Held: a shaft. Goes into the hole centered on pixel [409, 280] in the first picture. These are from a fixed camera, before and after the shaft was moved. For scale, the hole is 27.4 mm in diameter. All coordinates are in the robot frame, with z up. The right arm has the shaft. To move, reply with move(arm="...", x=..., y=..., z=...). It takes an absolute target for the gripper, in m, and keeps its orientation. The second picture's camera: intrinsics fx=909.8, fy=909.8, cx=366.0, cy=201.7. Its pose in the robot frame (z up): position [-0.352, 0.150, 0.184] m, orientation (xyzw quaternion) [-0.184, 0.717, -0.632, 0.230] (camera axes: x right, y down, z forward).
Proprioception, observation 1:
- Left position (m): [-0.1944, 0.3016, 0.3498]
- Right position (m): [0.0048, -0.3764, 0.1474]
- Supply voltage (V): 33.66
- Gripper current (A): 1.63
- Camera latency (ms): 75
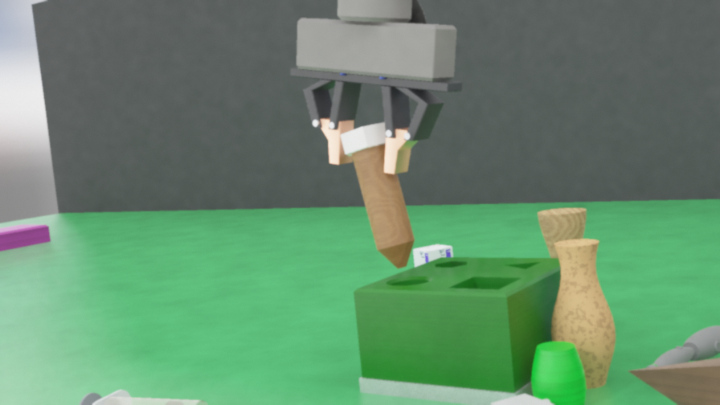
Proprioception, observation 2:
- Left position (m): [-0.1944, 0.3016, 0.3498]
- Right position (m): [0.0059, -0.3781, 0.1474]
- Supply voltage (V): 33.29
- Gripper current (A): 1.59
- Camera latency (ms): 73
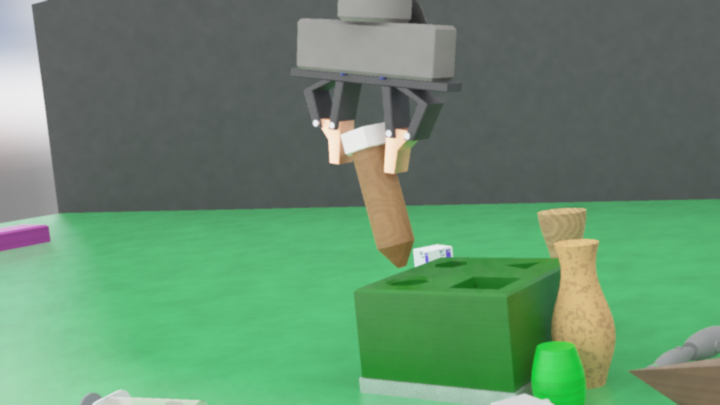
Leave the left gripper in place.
move(arm="left", x=-0.1944, y=0.3016, z=0.3498)
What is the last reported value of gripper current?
1.59 A
